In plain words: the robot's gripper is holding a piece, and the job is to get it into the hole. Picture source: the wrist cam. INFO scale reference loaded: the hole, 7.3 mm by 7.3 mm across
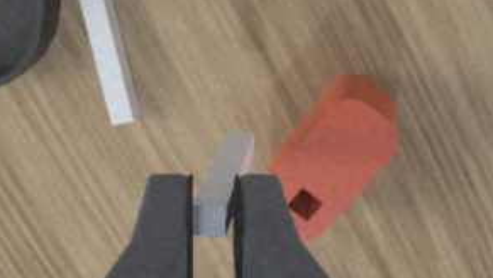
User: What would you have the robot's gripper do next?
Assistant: Swing the piece's rear end 2° away from the camera, pivoting on its tip. Twist it 34° clockwise, as seen from its rear end. Shift the piece 21.5 mm right and 11.4 mm away from the camera. Then guide it straight in.
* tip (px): [240, 144]
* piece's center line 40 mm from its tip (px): [215, 204]
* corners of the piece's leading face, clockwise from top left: [227, 130], [254, 132], [253, 157], [226, 155]
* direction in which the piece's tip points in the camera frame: [0.18, -0.40, 0.90]
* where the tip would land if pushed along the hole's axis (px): [240, 143]
